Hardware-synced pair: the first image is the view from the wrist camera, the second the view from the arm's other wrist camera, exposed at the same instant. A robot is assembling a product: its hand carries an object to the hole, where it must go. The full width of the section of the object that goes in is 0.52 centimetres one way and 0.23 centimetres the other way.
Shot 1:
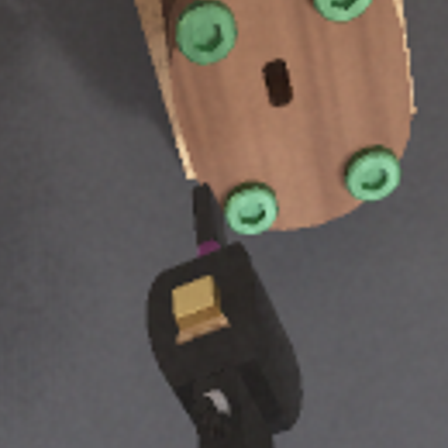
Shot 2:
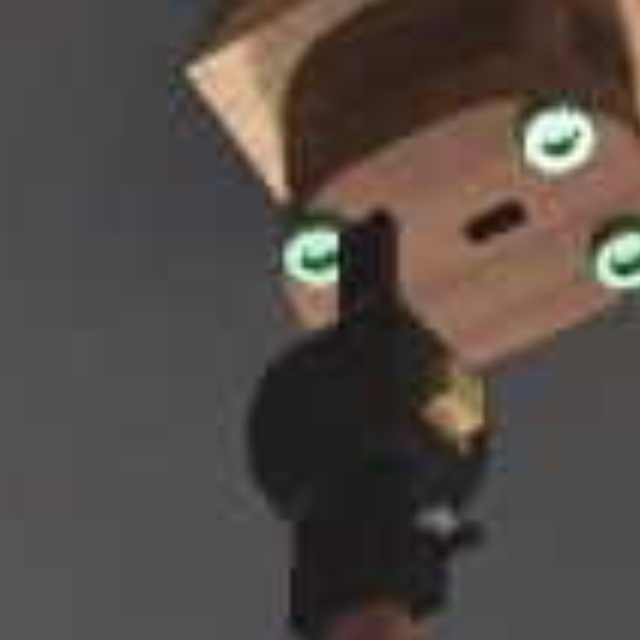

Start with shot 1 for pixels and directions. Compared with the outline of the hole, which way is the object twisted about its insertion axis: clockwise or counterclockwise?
It's twisted counterclockwise.

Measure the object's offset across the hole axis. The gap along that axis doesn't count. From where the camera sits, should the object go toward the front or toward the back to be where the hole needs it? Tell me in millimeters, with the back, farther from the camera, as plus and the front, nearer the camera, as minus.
-8 mm

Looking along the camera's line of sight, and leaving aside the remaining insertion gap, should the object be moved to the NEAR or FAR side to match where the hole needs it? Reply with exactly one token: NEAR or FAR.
NEAR

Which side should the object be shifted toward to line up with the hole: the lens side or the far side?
the lens side

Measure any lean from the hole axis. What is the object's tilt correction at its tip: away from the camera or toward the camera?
The tip needs 3° away from the camera.

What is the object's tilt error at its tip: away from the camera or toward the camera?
The tip is off by 3° toward the camera.

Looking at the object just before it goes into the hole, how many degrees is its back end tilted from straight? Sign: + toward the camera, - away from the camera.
-3°

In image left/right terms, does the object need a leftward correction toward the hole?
No
